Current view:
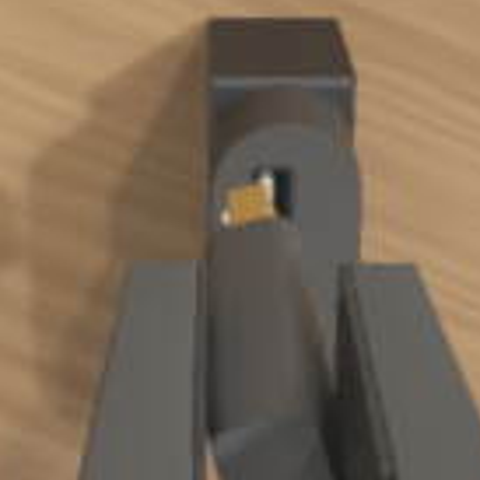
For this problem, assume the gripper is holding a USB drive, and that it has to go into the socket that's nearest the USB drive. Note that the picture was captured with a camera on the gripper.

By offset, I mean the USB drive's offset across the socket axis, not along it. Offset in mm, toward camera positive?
4 mm
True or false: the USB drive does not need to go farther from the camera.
False
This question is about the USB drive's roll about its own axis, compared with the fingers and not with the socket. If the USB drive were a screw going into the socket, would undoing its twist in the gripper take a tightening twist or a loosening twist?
It would take a tightening twist of 15.7 degrees.
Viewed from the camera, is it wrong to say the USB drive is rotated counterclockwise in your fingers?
No
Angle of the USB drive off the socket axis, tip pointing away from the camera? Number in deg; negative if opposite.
0.0
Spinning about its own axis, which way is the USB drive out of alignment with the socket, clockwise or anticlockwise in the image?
It's out anticlockwise.
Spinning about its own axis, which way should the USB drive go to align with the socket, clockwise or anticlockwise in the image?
It should go clockwise.
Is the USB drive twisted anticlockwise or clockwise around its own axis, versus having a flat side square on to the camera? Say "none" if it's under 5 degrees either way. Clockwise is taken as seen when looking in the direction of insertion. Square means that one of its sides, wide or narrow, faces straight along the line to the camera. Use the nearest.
Anticlockwise
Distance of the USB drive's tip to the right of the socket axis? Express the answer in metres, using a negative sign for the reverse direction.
-0.002
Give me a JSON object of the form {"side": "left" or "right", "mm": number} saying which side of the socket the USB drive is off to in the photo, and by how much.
{"side": "left", "mm": 2}
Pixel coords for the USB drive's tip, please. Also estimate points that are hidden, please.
(259, 232)
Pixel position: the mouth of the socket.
(272, 216)
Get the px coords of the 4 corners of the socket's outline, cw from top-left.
(254, 170), (293, 170), (291, 260), (253, 260)
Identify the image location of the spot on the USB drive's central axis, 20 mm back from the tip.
(267, 325)
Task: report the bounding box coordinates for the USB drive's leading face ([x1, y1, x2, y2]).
[226, 180, 292, 282]
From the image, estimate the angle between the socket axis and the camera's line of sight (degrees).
26.3
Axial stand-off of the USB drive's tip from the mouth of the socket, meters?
0.012 m
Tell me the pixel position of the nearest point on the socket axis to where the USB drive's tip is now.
(277, 262)
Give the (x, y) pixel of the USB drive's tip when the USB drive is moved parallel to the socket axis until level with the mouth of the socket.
(255, 187)
